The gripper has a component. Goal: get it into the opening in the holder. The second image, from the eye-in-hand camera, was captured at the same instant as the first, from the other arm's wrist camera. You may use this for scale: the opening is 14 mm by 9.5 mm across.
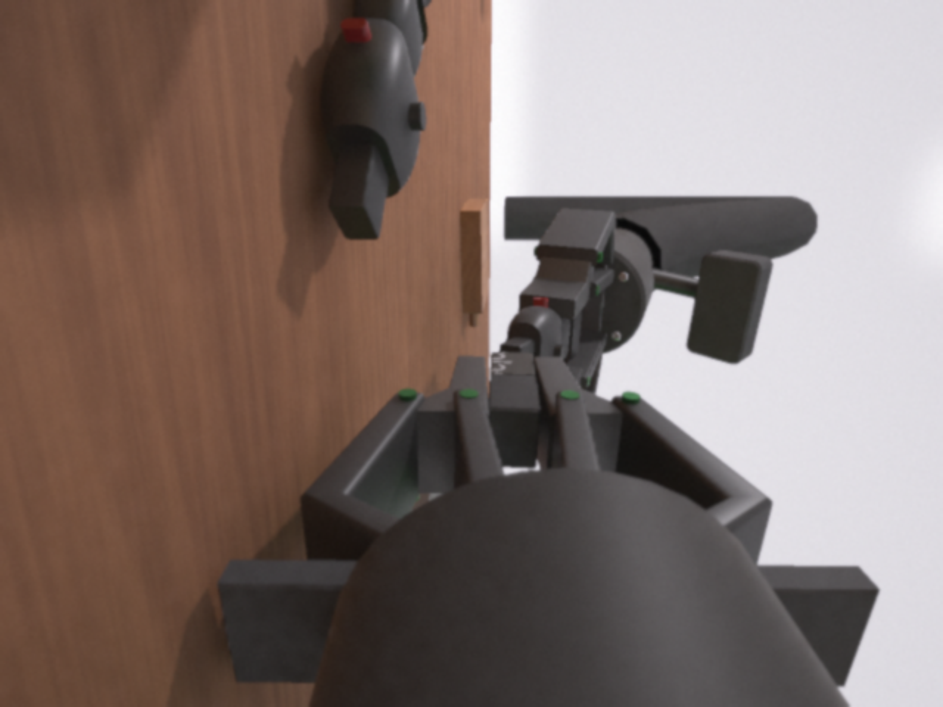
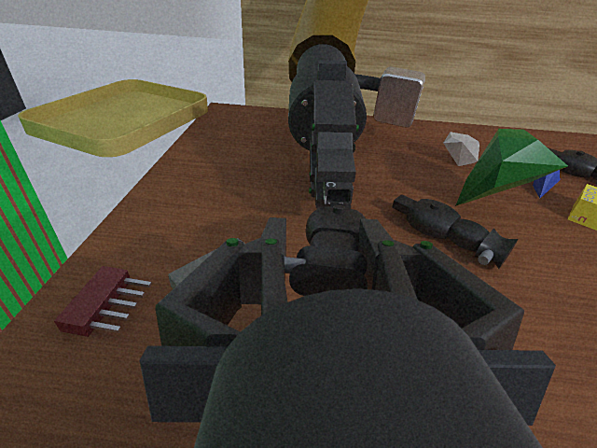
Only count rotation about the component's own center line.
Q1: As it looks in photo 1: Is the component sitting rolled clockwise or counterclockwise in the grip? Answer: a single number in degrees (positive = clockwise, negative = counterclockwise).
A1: -2
